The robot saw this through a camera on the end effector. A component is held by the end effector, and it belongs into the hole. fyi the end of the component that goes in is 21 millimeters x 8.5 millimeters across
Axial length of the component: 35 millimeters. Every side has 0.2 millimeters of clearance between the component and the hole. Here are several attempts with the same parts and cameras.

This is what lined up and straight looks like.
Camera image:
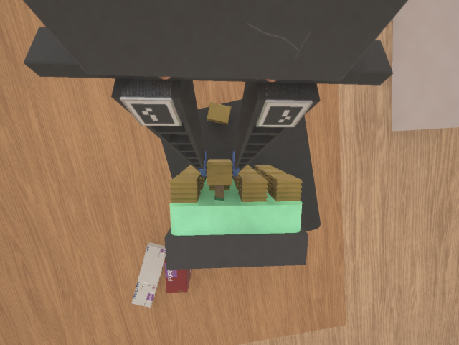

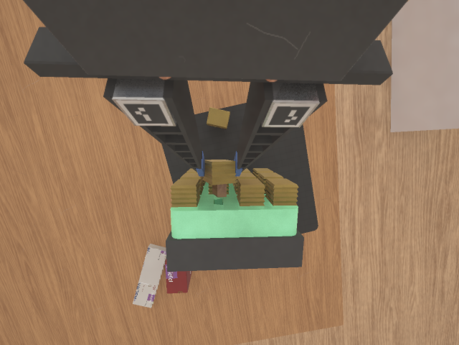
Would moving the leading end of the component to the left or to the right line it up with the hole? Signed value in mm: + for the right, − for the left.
-0.1
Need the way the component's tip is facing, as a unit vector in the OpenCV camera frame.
[0.00, 0.99, 0.12]

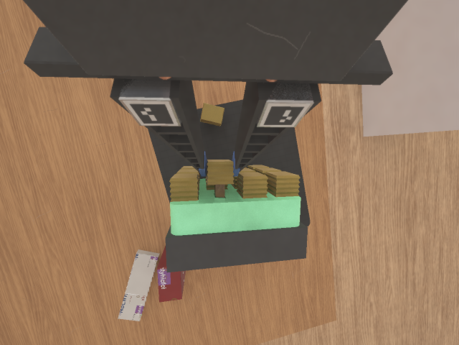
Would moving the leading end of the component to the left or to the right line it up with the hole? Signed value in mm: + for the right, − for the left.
0.1
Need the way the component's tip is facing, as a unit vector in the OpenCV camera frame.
[0.00, 0.99, 0.12]

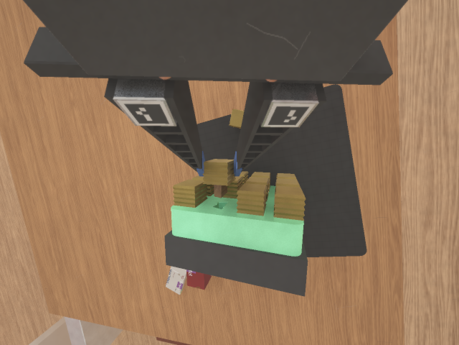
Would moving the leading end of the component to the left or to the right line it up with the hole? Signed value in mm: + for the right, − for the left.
-0.1
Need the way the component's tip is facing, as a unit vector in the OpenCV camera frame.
[-0.01, 0.99, 0.16]

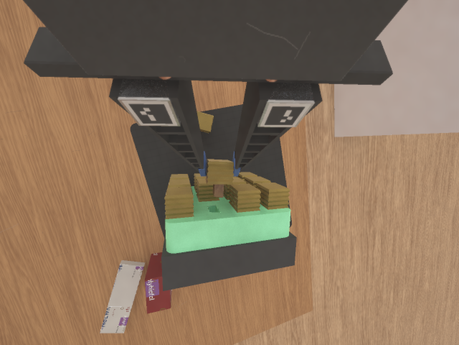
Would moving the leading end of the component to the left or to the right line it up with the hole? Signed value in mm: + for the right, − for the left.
-4.2
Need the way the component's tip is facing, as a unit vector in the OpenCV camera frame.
[-0.06, 0.99, 0.11]

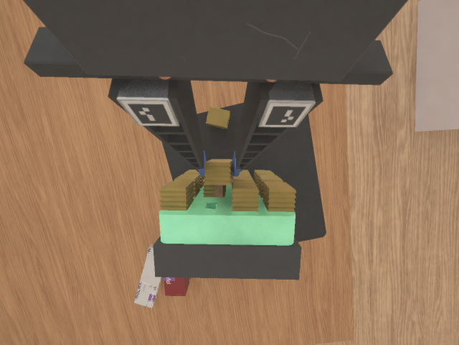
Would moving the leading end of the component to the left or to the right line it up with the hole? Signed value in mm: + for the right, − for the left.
-9.2
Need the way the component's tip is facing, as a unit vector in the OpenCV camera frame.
[-0.01, 0.99, 0.16]

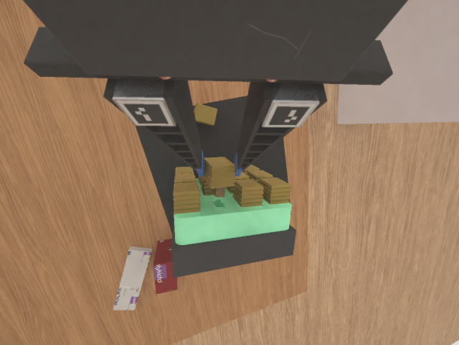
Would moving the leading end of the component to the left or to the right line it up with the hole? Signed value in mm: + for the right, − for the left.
1.1
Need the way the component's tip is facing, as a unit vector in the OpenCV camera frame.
[-0.07, 0.94, 0.34]

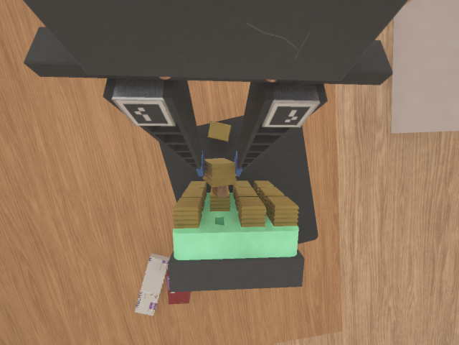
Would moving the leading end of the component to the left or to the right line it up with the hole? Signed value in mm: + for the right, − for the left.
1.3
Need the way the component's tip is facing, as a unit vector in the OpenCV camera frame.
[-0.01, 0.97, 0.23]
